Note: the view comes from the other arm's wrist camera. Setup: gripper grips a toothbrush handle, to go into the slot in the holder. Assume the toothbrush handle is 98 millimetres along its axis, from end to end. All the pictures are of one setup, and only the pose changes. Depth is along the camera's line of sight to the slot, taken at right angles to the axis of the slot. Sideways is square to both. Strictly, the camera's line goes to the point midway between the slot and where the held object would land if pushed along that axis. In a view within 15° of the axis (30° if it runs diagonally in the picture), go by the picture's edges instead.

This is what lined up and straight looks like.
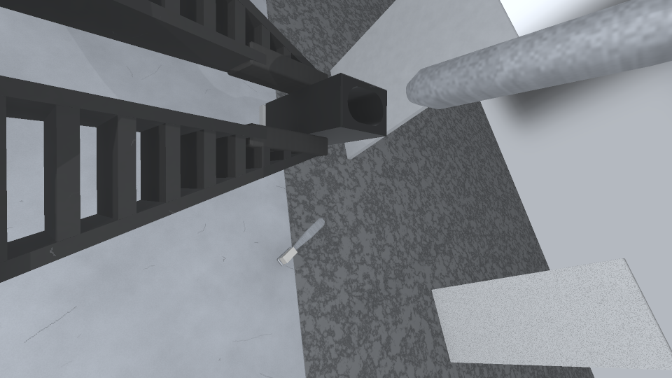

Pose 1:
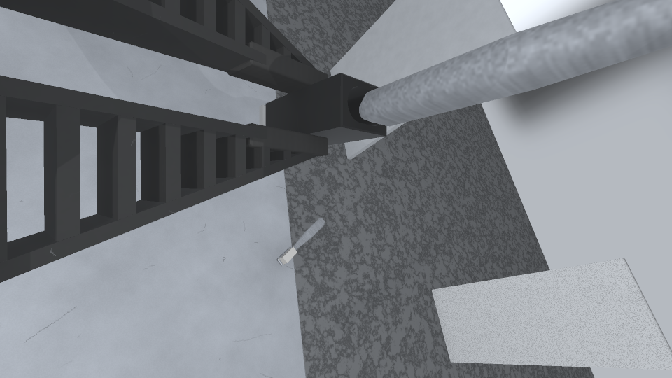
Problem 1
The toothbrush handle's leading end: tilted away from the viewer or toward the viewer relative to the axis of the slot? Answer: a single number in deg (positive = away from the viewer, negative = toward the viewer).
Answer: +3

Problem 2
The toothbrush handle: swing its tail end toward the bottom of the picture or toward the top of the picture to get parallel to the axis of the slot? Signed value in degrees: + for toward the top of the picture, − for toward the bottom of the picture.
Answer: -3
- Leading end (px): (369, 112)
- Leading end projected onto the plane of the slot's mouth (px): (367, 113)
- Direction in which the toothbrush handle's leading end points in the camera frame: [-0.63, 0.03, 0.78]

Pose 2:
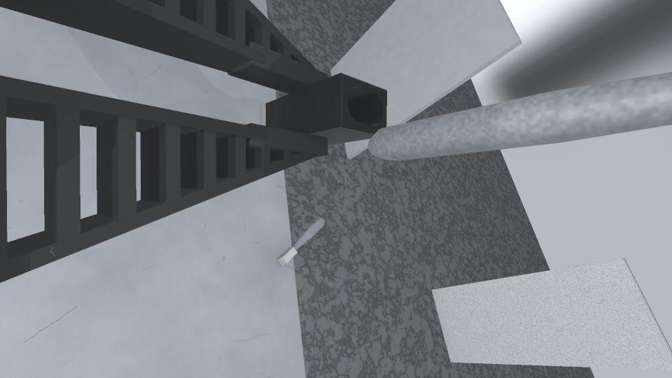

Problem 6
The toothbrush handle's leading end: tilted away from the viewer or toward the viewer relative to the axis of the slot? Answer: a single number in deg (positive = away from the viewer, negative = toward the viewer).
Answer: -1

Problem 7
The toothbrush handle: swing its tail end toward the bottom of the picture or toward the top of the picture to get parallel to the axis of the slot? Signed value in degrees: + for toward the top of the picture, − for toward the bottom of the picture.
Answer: -2
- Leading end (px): (377, 147)
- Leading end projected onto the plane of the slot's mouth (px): (365, 148)
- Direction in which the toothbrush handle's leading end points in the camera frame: [-0.69, 0.03, 0.72]

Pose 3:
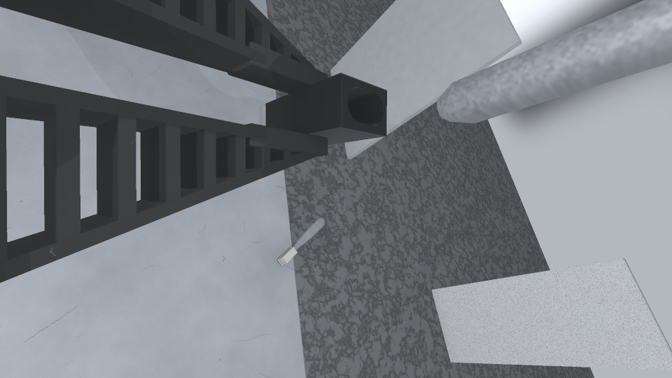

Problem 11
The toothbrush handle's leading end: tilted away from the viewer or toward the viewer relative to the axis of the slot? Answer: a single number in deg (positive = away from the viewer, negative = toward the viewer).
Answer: -3

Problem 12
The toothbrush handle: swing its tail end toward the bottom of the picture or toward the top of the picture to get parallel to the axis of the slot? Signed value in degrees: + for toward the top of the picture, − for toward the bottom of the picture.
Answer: -9
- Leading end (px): (445, 110)
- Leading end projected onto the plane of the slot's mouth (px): (370, 125)
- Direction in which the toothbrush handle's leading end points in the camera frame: [-0.67, 0.15, 0.72]

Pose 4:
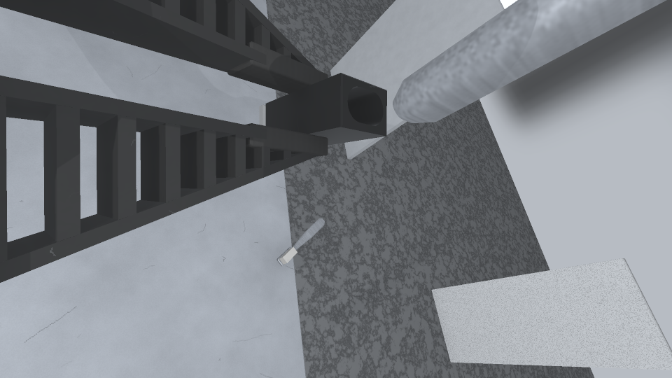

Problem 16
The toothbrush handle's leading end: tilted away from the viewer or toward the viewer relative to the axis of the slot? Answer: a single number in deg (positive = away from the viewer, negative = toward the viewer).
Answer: -7

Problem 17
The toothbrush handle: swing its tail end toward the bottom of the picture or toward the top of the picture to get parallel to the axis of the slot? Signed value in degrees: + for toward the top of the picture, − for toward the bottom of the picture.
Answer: -17
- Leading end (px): (404, 111)
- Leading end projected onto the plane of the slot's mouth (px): (344, 124)
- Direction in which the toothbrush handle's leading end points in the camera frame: [-0.66, 0.31, 0.69]

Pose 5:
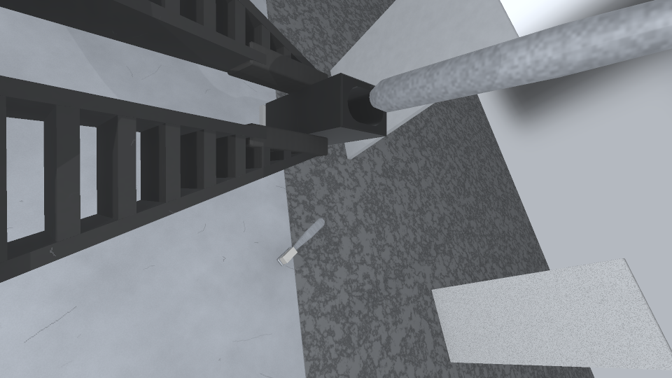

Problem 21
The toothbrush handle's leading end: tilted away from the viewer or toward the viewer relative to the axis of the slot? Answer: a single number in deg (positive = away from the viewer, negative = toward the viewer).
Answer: 0

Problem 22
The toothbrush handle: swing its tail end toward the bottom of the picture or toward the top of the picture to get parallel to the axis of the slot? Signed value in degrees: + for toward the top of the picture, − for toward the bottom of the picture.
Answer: +1
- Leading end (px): (378, 97)
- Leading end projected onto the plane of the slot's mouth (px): (363, 101)
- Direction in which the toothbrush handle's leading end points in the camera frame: [-0.69, -0.02, 0.72]

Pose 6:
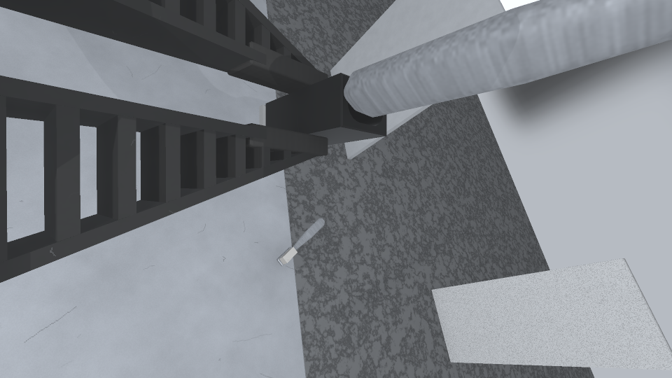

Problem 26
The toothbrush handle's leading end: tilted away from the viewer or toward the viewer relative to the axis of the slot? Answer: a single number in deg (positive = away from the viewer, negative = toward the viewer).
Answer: 0

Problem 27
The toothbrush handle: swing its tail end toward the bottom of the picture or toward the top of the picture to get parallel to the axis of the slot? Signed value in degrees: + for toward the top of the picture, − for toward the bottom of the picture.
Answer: 0
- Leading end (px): (353, 98)
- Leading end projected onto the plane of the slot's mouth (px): (353, 98)
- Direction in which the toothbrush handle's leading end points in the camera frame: [-0.68, -0.01, 0.73]

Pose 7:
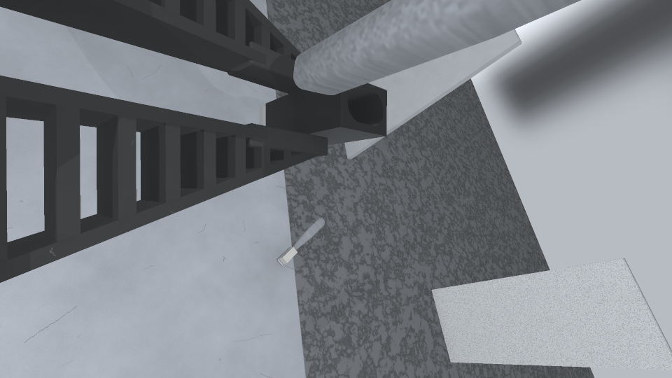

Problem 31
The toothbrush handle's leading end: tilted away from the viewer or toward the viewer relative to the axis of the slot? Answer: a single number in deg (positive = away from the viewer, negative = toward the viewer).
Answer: 0

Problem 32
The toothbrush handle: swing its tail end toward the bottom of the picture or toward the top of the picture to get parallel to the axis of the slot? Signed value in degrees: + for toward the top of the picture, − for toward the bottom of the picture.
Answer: -1
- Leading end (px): (307, 80)
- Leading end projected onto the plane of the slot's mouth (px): (307, 80)
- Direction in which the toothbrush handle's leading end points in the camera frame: [-0.67, 0.00, 0.74]
